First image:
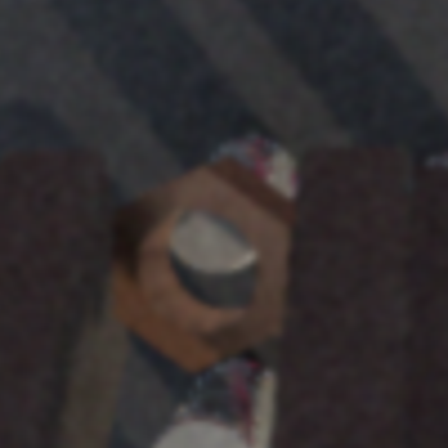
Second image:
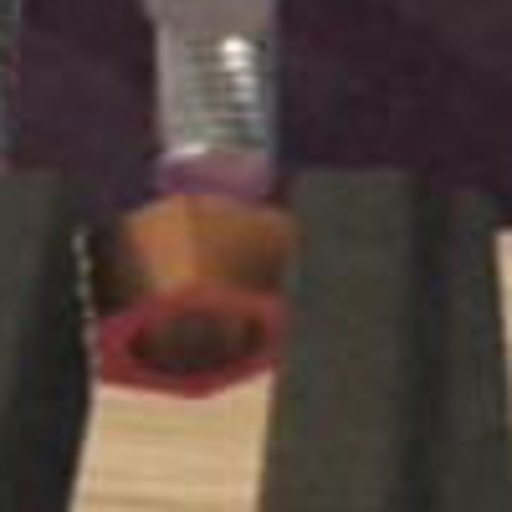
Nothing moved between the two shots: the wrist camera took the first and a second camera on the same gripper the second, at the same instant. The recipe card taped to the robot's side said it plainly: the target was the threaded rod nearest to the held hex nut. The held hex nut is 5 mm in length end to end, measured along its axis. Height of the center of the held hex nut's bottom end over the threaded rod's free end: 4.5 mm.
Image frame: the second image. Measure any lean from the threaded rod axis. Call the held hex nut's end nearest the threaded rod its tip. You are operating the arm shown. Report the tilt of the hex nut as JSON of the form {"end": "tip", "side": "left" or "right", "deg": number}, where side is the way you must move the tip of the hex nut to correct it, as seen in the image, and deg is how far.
{"end": "tip", "side": "right", "deg": 8}
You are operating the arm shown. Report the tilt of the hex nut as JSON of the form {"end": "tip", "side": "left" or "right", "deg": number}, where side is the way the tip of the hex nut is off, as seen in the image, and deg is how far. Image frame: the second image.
{"end": "tip", "side": "left", "deg": 8}
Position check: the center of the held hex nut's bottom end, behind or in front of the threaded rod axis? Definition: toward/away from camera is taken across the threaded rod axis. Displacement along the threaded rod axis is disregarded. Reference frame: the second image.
In front
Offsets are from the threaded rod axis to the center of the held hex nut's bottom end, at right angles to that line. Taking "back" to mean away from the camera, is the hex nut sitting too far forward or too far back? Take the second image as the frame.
too far forward
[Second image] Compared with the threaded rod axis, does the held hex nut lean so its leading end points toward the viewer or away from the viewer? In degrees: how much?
Away, 1 deg
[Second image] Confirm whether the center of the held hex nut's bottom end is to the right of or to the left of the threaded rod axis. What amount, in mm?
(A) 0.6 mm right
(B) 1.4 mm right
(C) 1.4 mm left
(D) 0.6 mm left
C
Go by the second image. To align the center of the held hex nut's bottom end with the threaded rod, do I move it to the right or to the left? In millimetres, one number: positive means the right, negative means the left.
+1.4
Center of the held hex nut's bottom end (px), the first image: (225, 252)
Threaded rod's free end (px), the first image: (215, 222)
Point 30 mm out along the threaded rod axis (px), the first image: (107, 338)
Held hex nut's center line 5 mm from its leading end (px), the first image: (198, 270)
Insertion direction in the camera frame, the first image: [0.04, -0.13, 0.99]
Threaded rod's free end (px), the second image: (215, 179)
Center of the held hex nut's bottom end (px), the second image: (185, 251)
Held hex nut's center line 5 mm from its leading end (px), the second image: (197, 341)
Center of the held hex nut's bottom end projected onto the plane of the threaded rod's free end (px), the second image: (187, 171)
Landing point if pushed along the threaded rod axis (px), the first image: (237, 238)
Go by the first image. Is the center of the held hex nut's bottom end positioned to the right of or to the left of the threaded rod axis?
Right
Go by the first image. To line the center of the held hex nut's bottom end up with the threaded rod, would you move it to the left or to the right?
Left
